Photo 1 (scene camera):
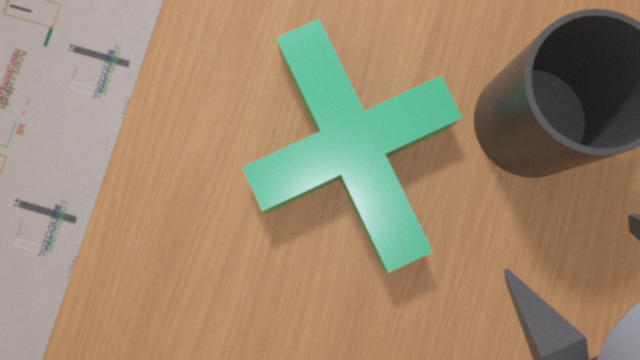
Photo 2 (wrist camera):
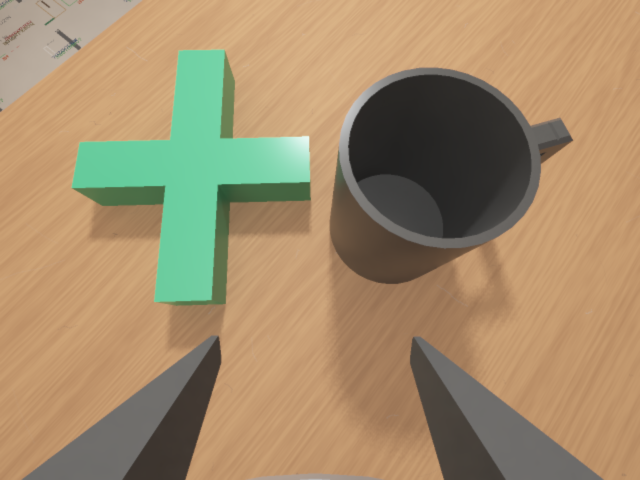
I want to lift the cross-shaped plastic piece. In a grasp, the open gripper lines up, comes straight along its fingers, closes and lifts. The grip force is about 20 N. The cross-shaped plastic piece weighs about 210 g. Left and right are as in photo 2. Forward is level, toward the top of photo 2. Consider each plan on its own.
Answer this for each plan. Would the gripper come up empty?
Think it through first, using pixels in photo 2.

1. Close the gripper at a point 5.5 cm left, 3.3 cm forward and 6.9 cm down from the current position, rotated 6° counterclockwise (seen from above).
Open fingertips: (163, 288) and (280, 277)
Their height above the table: 1.1 cm
Way in: clear.
The fingers overlap it by 2.1 cm from their tips.
Width at the pads: 3.0 cm
Once gripped, the pads press on it head-on.
Weight: about 210 g
Center of mass: (201, 172)
The pads can hold that.
Answer: No

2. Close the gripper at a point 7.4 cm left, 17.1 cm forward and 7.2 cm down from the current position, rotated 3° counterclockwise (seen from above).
Open fingertips: (162, 88) and (259, 85)
Their height above the table: 0.9 cm
Way in: clear.
The fingers overlap it by 2.8 cm from their tips.
Width at the pads: 2.9 cm
Once gripped, the pads press on it head-on.
Weight: about 210 g
Center of mass: (201, 172)
The pads can hold that.
Answer: No

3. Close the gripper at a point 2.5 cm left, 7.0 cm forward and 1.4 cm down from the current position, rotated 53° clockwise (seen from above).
Open fingertips: (221, 131) and (306, 242)
Their height above the table: 6.6 cm
Way in: clear.
Between the pads: nothing. They close 4.3 cm short of it.
Answer: Yes
